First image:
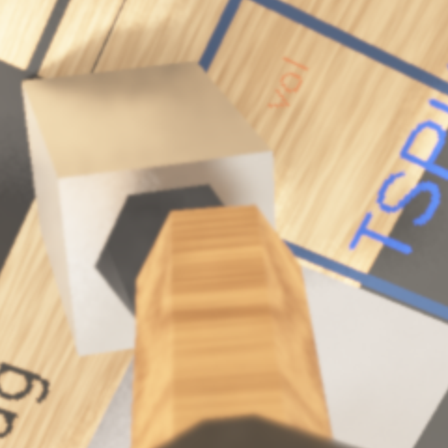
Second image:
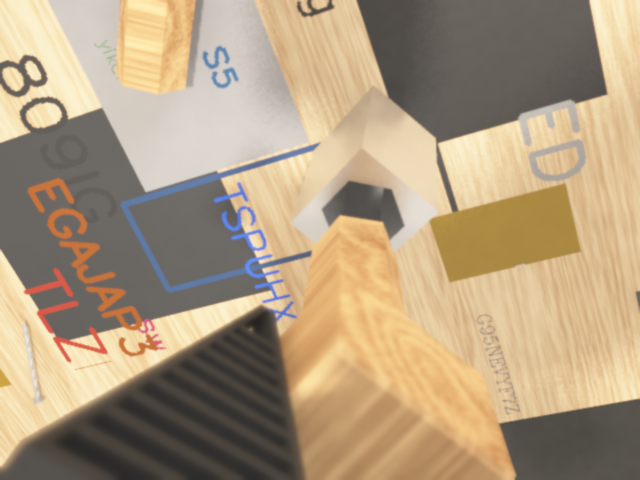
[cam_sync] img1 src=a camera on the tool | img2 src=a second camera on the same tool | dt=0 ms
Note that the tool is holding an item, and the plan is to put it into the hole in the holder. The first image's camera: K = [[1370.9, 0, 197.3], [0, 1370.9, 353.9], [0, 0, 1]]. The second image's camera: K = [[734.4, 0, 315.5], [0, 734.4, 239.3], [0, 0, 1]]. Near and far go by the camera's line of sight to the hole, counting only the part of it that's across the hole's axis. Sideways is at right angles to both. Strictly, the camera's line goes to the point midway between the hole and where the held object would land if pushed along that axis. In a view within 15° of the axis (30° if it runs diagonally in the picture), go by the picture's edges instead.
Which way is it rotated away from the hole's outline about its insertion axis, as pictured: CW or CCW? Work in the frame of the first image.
CCW
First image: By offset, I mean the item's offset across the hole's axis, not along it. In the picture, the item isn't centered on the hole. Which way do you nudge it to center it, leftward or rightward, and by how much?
Leftward, 4.7 mm
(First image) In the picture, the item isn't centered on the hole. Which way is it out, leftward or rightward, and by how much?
Rightward, 4.7 mm
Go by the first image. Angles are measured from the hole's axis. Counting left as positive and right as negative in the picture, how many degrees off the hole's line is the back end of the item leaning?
12°
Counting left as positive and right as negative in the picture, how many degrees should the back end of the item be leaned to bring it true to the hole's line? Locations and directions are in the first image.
-12°
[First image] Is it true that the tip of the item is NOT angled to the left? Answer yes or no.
yes
